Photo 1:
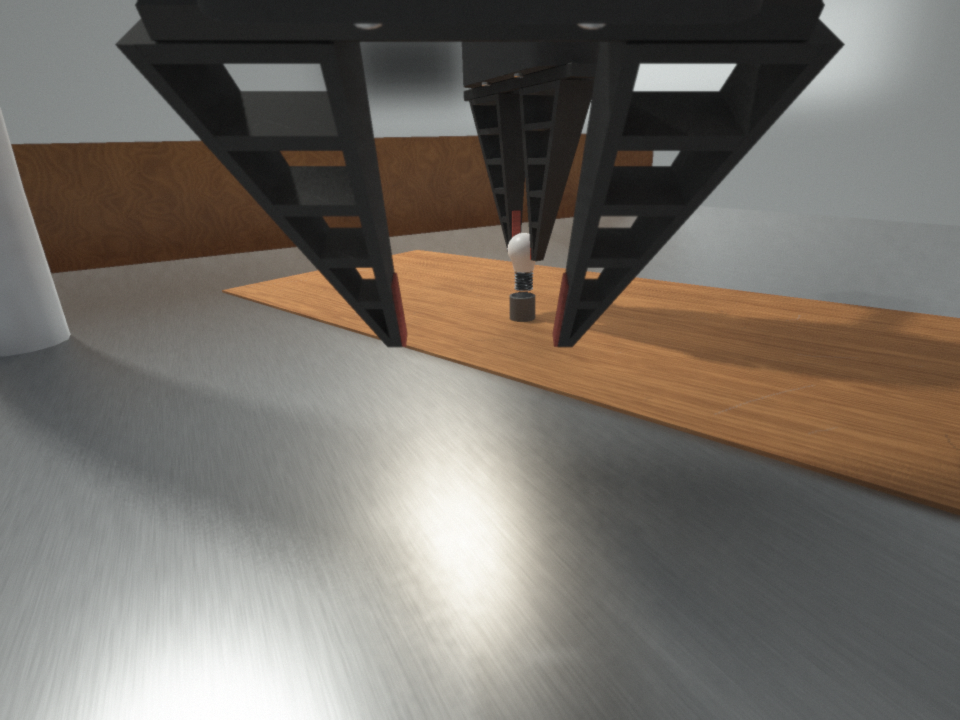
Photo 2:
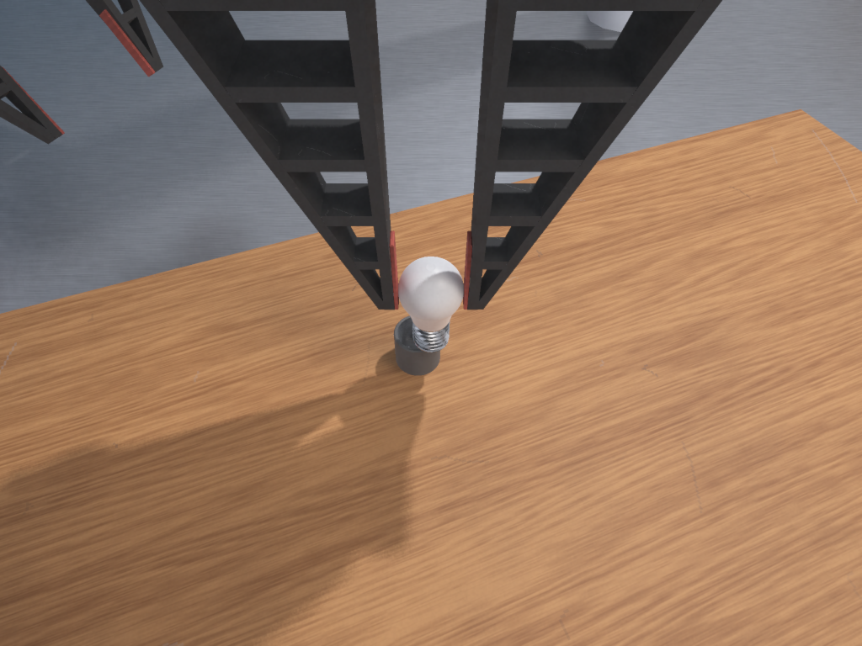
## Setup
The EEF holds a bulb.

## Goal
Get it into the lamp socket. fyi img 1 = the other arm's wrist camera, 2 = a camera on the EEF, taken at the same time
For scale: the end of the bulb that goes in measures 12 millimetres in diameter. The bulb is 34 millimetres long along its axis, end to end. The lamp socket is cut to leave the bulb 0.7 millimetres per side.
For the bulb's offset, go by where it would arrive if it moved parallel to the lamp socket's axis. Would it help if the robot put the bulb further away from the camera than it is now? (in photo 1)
No

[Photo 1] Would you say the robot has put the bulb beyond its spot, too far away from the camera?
Yes

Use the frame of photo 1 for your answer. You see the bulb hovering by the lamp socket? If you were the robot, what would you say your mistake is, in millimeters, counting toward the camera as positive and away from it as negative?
-6.0 mm

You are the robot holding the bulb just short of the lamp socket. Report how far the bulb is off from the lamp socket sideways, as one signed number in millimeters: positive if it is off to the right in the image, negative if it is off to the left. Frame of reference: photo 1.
+0.9 mm

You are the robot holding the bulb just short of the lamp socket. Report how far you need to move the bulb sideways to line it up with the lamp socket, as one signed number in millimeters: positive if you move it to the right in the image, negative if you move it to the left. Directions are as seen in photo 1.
-0.9 mm

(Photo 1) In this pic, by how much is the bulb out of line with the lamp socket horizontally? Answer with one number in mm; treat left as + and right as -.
-0.9 mm
